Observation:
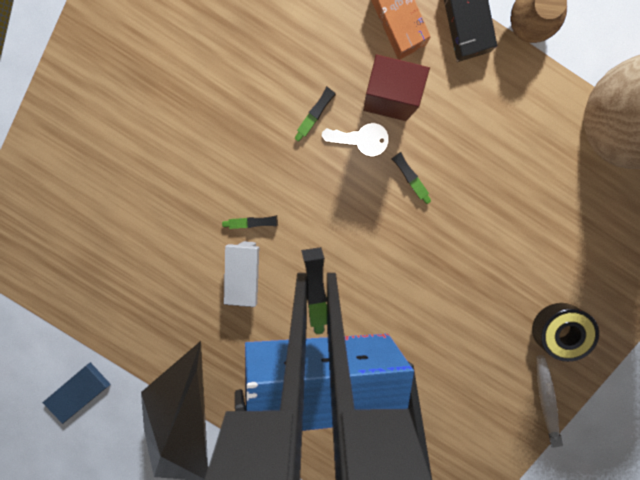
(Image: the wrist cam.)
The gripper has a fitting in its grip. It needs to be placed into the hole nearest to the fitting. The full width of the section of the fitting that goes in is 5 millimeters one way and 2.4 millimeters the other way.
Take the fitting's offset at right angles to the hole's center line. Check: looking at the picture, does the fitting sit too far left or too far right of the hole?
Too far left
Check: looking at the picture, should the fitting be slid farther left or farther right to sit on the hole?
Farther right
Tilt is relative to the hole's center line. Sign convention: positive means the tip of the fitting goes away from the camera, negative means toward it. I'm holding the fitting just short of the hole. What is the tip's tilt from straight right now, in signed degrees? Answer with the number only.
15
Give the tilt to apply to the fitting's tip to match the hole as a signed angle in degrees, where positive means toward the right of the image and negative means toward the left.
-6°
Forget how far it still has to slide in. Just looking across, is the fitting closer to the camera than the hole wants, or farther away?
closer
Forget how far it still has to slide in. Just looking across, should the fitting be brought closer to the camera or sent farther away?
farther away
